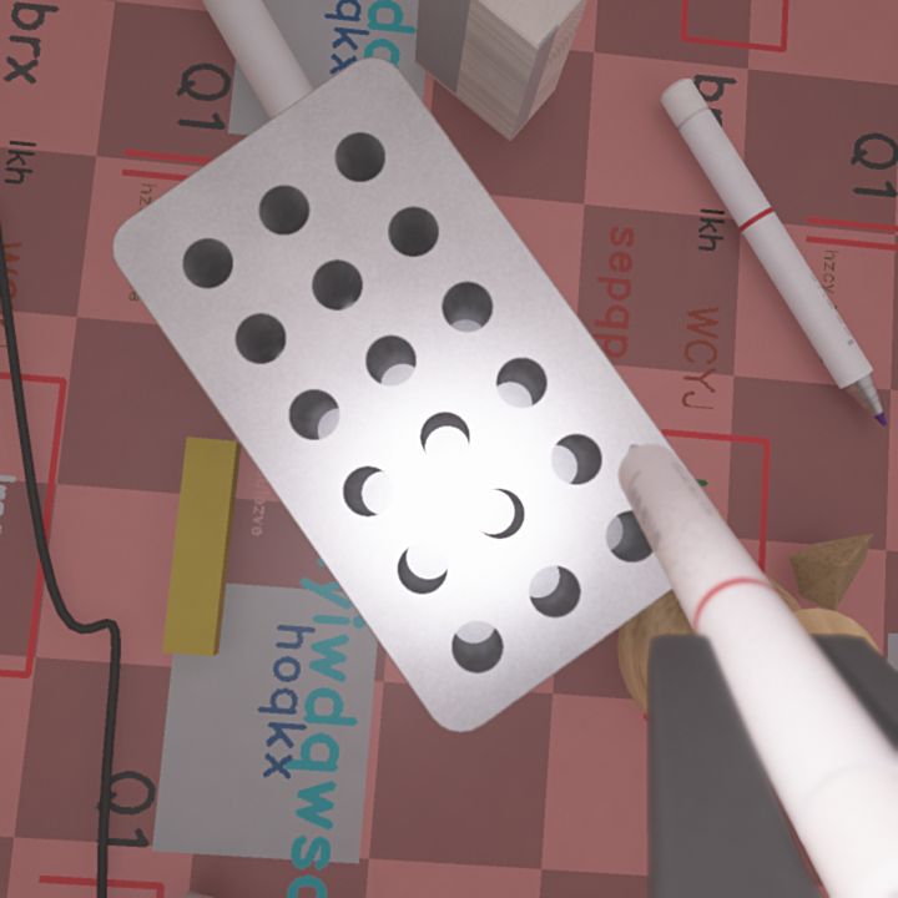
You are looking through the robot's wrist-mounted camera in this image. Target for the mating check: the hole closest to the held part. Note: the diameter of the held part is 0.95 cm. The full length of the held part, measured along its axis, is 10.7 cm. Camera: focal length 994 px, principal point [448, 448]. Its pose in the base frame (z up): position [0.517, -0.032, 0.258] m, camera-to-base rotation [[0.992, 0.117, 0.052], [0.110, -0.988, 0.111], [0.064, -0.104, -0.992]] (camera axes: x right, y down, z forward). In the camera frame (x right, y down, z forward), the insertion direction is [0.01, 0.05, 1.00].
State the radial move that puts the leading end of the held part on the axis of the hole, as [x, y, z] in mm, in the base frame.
[-4.7, -0.9, -0.4]
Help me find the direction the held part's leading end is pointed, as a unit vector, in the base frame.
[0.02, 0.39, -0.92]
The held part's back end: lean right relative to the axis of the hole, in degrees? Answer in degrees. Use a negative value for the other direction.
0
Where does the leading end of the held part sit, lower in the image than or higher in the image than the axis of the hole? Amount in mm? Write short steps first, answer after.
Leading end at [632, 447], hole at [576, 459]
Gap along the axis ≈ 38.6 mm
Pushed straight in, it lands at [599, 457]
Its miss has a component of 1.9 px toward the top of the picture
Scale that way ≈ 4.85 px/mm
Offset = 1.9 / 4.85 = 0.4 mm
Answer: 0.4 mm higher
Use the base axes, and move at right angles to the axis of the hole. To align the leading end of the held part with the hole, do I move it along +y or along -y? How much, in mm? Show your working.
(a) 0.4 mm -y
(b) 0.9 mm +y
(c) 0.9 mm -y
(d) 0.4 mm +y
Move right ≈ -4.7 mm, along [0.99, 0.11, 0.07]
Move toward the bottom of the picture ≈ 0.4 mm, along [0.11, -0.99, -0.05]
y: -4.7 × 0.11 + 0.4 × -0.99 = -0.9 mm
Answer: c
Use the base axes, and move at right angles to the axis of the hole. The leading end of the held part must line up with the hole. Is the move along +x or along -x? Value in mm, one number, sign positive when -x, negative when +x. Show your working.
Move right ≈ -4.7 mm, along [0.99, 0.11, 0.07]
Move toward the bottom of the picture ≈ 0.4 mm, along [0.11, -0.99, -0.05]
x: -4.7 × 0.99 + 0.4 × 0.11 = -4.6 mm
Answer: 4.6
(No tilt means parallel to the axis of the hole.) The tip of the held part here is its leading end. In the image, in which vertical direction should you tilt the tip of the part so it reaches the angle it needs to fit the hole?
Down
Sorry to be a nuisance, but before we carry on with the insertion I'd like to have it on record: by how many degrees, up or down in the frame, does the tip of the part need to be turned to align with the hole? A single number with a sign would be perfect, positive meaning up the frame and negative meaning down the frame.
-20°
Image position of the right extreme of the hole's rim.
[602, 459]
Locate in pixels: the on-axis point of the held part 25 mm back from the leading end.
[663, 496]
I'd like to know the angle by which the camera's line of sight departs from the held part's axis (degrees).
20
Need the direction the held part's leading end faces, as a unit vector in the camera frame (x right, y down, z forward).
[0.00, -0.29, 0.96]
